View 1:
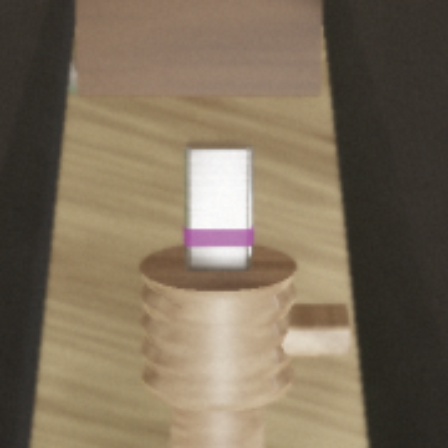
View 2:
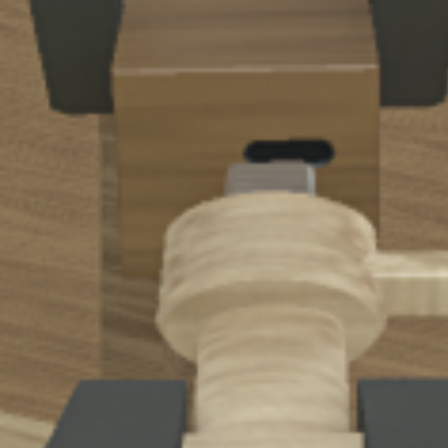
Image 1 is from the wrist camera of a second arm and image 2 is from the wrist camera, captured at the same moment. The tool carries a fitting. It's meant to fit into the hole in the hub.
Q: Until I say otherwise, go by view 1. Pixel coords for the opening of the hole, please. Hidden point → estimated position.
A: (235, 60)
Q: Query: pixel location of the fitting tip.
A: (218, 144)
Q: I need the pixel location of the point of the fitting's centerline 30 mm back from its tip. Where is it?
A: (217, 417)
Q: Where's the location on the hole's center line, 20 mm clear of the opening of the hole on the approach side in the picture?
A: (234, 248)
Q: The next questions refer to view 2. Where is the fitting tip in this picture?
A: (269, 171)
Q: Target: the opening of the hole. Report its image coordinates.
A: (289, 153)
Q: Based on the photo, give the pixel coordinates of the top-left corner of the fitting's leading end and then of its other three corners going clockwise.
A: (227, 162), (311, 161), (312, 181), (227, 181)
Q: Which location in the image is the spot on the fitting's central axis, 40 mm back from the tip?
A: (272, 435)
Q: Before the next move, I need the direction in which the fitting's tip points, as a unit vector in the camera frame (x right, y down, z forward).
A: [0.02, -0.36, 0.93]
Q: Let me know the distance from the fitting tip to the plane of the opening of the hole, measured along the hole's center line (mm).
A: 8 mm
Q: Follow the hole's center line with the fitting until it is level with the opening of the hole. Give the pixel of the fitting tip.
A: (269, 134)
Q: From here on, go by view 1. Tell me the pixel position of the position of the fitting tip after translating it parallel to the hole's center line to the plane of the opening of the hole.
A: (219, 69)
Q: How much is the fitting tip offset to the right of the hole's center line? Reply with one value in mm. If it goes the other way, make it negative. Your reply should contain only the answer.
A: -2
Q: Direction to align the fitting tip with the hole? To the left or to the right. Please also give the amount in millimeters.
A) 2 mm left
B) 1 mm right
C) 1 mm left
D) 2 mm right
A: D
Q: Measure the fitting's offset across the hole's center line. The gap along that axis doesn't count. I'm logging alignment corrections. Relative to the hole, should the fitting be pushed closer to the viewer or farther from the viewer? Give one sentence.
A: It should be pushed farther from the viewer.
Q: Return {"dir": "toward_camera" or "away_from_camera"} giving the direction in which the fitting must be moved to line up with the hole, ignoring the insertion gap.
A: {"dir": "away_from_camera"}
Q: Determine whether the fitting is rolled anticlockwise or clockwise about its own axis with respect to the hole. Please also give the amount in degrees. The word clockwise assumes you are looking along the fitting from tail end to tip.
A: clockwise, 1 deg
